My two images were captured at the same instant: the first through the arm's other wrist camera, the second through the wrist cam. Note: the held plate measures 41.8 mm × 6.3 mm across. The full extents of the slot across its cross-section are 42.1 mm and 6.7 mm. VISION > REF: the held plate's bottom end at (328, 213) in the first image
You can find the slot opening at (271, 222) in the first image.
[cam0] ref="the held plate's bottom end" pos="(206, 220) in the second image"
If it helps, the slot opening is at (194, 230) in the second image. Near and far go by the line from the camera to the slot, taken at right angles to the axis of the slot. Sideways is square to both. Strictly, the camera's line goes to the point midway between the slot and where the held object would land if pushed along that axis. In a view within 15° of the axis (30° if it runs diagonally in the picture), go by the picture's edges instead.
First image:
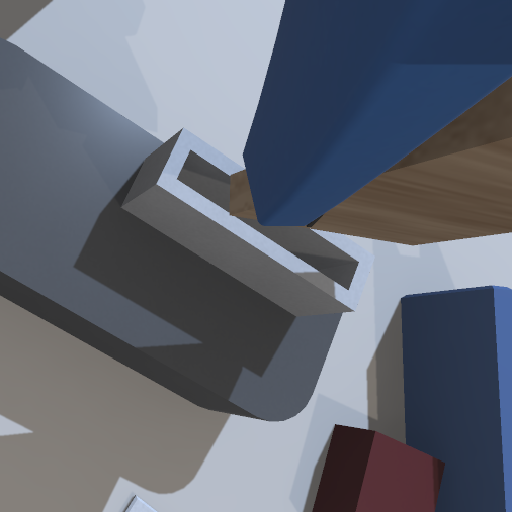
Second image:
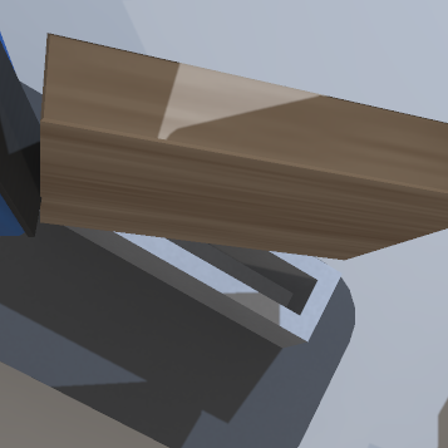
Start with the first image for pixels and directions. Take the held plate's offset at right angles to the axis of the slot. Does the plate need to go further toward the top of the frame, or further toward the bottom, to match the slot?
Further toward the top
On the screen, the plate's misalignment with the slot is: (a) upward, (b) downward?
(b) downward
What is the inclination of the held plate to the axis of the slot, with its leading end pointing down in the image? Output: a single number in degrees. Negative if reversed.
-5.2
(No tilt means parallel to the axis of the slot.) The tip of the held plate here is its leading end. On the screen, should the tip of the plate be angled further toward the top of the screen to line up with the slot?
No
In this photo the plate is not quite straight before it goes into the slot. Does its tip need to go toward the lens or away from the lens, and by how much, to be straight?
Away from the lens, 5.0°
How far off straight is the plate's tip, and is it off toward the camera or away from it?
5.0°, toward the camera
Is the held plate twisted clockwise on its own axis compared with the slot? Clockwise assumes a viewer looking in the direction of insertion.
no
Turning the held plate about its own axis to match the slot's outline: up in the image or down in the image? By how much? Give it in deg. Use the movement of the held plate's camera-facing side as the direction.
up, 25.4 degrees
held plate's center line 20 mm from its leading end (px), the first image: (470, 181)
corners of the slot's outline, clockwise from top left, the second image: (81, 140), (318, 280), (300, 315), (58, 177)
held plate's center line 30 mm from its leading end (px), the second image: (293, 150)
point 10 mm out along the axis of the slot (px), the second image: (203, 212)
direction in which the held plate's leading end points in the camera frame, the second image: [-0.35, 0.04, 0.94]
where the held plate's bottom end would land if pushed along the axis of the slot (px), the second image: (194, 242)
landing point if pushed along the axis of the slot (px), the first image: (273, 231)
